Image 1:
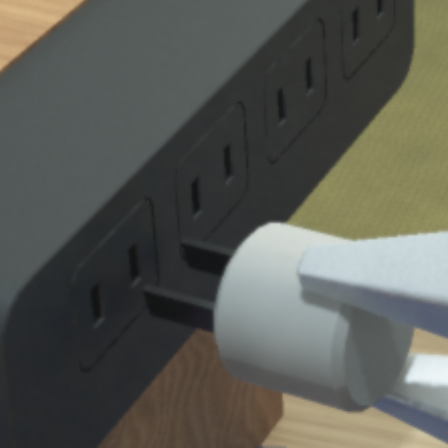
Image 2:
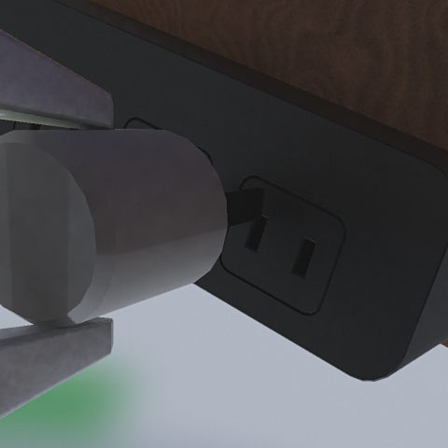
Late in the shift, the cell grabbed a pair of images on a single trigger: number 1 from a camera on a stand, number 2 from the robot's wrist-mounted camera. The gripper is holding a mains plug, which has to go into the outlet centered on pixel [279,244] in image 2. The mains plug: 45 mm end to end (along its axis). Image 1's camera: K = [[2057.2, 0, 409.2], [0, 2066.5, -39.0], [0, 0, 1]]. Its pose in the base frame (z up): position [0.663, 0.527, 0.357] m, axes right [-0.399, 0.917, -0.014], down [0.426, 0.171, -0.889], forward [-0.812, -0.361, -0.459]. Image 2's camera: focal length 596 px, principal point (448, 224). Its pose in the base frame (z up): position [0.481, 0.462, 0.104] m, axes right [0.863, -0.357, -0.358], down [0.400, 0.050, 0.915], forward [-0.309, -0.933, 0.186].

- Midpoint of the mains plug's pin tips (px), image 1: (166, 275)
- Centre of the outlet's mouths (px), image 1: (116, 283)
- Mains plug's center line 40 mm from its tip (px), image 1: (355, 326)
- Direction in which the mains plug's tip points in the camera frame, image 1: [-0.87, -0.15, 0.47]
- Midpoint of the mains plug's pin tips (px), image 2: (234, 196)
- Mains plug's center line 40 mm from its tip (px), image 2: (59, 227)
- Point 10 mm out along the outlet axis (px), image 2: (247, 249)
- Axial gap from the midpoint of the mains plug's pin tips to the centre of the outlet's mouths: 2.5 mm
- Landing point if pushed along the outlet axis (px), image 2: (242, 196)
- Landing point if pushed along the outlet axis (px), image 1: (154, 272)
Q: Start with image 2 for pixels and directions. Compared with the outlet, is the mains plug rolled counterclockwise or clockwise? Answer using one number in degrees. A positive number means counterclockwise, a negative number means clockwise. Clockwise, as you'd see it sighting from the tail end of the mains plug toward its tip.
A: 10
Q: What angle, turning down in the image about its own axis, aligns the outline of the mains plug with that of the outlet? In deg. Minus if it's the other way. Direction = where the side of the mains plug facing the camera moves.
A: 10
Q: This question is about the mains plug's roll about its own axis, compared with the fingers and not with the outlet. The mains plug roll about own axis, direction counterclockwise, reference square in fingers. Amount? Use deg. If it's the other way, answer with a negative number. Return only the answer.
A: -13
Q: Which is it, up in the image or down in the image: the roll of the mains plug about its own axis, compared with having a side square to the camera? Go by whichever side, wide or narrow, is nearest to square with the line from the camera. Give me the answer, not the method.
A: Down
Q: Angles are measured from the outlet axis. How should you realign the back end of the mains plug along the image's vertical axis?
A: Tilt it up
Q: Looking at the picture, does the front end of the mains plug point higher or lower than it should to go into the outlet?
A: higher
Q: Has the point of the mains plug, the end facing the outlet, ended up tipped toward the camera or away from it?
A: Away from it
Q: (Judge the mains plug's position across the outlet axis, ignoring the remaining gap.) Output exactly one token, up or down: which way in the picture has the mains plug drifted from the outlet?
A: up
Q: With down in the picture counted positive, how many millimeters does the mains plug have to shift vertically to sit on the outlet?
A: 10.6 mm
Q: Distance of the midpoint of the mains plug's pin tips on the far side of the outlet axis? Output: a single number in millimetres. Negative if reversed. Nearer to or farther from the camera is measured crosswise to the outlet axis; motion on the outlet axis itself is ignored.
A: 8.4
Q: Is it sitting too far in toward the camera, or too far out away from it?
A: Too far out away from it
